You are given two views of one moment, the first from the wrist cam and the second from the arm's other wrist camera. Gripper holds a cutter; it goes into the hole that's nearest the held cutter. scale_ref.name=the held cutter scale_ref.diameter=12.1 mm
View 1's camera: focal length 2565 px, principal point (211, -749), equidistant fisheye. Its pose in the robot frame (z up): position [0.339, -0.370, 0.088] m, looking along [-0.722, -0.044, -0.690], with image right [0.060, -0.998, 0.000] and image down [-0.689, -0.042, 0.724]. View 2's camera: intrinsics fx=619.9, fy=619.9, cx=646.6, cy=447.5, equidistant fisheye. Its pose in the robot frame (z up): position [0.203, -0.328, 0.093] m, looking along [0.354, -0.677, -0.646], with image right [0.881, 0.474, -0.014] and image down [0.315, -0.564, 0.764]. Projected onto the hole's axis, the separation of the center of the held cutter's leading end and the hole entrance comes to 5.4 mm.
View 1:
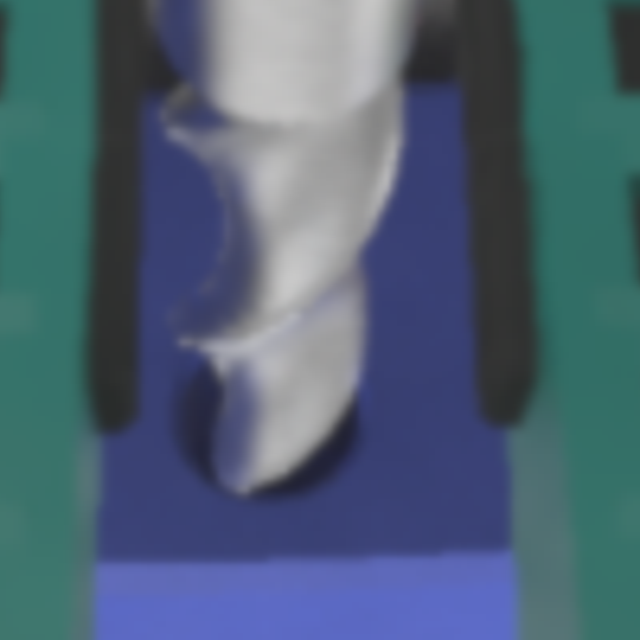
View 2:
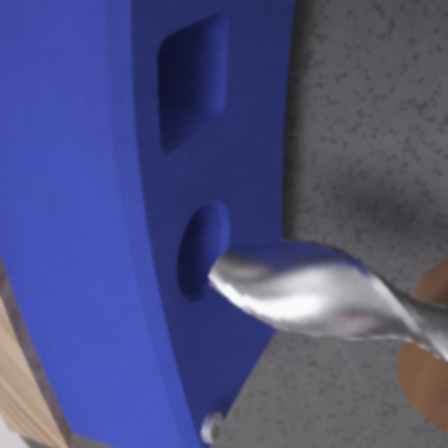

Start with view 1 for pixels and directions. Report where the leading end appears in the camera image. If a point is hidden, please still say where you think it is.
(263, 410)

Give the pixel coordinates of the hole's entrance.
(269, 410)

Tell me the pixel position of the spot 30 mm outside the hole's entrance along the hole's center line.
(239, 258)

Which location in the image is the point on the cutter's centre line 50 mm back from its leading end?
(281, 108)

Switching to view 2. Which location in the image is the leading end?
(230, 264)

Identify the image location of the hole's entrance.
(204, 250)

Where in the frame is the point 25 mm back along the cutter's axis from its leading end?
(403, 316)

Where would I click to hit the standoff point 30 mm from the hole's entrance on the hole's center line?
(406, 296)

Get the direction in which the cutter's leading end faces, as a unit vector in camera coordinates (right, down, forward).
[-0.91, -0.28, -0.31]

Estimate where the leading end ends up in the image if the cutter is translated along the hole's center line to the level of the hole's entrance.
(197, 257)

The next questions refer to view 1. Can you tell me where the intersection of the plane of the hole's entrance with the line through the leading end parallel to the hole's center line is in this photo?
(268, 434)

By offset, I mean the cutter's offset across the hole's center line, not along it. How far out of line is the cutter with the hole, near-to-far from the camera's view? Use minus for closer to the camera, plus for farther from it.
-1.7 mm

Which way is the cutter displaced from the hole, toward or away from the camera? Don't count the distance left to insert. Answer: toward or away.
toward

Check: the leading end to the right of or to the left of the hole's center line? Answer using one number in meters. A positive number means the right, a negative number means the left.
-0.0004

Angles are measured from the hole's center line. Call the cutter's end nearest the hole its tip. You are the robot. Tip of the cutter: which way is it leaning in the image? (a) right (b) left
b

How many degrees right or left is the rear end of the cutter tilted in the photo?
4° right.

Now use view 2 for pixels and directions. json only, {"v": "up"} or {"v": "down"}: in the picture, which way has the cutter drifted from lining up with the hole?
{"v": "down"}

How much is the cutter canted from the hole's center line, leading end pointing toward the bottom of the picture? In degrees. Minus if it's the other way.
-3

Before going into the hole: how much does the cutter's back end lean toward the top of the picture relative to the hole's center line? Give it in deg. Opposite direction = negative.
-3

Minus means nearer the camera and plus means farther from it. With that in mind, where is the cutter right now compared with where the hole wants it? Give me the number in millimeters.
-1.4 mm
